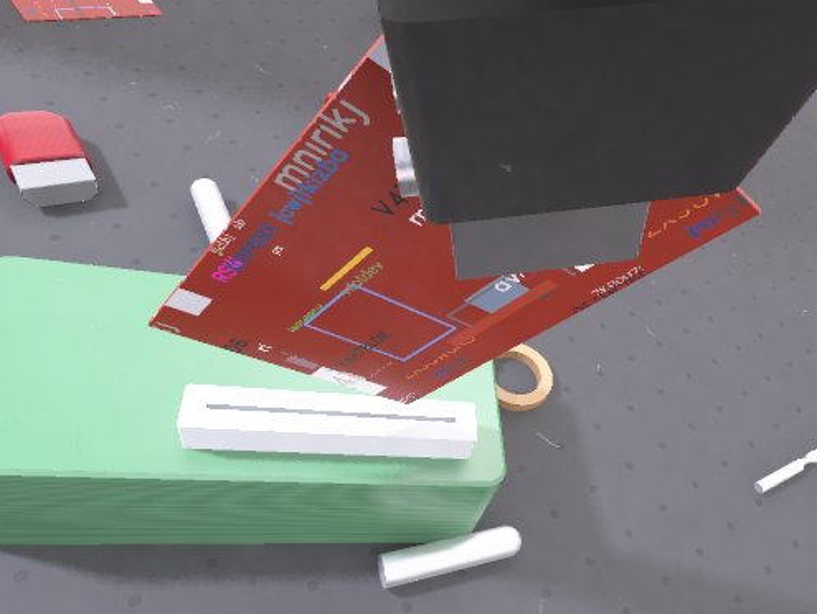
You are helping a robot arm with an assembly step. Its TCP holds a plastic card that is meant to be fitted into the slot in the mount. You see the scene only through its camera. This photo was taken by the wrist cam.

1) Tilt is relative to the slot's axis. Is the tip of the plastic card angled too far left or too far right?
Too far left

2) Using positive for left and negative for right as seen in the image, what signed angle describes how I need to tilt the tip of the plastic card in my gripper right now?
-27°

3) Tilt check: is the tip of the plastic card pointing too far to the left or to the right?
left

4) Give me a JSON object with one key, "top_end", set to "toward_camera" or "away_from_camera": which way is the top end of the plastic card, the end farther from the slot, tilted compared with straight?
{"top_end": "toward_camera"}

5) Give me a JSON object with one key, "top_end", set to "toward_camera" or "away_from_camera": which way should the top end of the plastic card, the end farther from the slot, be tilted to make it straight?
{"top_end": "away_from_camera"}

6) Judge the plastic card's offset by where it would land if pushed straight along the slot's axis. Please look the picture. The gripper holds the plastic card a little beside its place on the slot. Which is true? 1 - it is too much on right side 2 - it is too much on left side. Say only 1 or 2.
2

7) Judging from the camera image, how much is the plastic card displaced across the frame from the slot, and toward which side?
9.4 mm toward the left

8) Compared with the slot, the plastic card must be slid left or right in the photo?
Right

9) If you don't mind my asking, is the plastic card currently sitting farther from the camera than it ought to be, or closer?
closer
